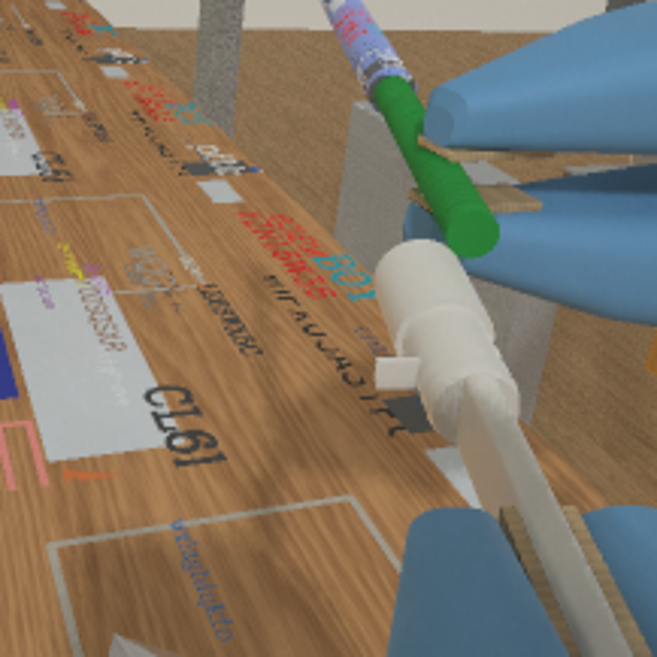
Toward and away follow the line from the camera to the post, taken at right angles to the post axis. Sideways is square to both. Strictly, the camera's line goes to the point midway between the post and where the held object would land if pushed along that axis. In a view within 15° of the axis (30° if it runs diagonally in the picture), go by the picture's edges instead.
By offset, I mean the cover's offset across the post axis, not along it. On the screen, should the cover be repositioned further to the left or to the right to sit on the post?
It should be repositioned further to the right.
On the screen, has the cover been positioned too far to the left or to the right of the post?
It has been positioned too far to the left.
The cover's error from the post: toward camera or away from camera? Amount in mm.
Away from camera, 2.2 mm.
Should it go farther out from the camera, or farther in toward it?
Farther in toward the camera, 2.2 mm.
